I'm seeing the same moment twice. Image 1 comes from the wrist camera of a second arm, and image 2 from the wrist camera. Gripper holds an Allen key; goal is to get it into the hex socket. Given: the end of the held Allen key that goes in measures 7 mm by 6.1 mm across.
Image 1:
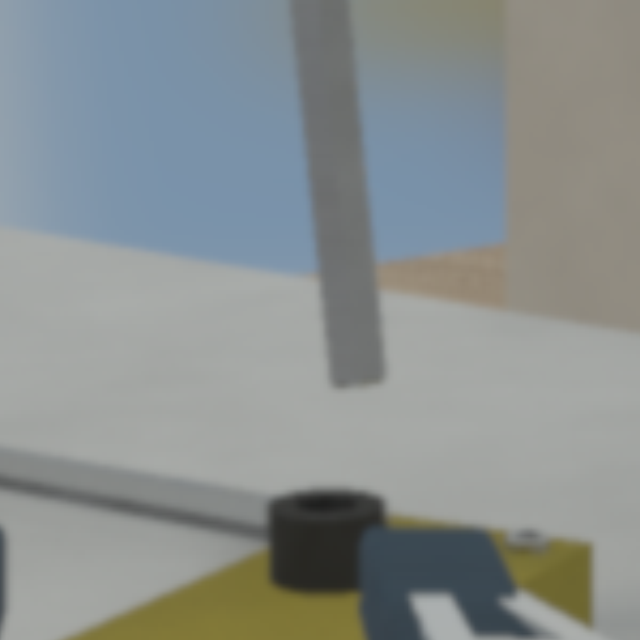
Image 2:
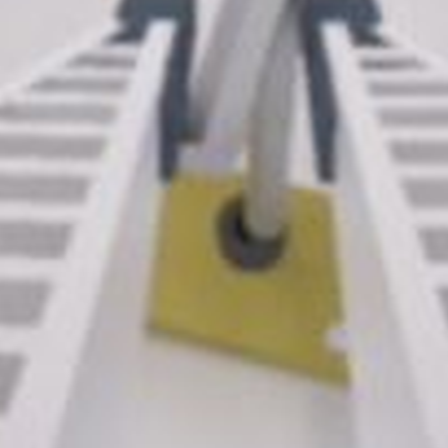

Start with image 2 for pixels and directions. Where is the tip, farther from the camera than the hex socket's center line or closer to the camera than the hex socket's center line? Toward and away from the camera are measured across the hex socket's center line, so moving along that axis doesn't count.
closer
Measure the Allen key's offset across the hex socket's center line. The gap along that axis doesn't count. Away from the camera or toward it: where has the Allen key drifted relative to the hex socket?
Toward it
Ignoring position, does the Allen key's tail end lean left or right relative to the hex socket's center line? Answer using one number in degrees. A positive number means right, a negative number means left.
1
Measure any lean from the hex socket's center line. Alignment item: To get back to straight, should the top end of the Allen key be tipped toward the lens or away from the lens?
The top end should be tipped 5° toward the lens.
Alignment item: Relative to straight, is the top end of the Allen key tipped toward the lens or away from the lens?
The top end is tipped 5° away from the lens.
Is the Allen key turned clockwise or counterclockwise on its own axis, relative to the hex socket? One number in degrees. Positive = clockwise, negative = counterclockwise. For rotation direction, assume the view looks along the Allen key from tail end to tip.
0
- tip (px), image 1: (358, 382)
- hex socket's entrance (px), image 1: (326, 503)
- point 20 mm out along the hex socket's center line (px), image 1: (322, 323)
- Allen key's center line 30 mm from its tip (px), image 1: (329, 101)
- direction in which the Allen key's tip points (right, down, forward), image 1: [0.12, 0.97, 0.21]
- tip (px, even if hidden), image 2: (265, 221)
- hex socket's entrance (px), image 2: (251, 225)
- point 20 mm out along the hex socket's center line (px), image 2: (250, 189)
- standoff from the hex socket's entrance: 13.1 mm
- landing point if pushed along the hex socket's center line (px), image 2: (265, 243)
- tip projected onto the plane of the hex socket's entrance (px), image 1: (361, 499)
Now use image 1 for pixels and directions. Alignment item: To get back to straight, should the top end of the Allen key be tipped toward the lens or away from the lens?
The top end should be tipped 3° toward the lens.
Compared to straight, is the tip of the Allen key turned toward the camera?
Yes
